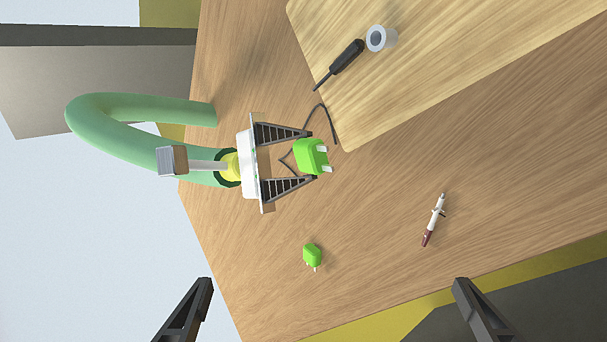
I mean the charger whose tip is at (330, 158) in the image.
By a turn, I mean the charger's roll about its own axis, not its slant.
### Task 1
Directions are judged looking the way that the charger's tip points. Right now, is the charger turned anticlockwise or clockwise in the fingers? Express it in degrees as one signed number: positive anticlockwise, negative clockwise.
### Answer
-19
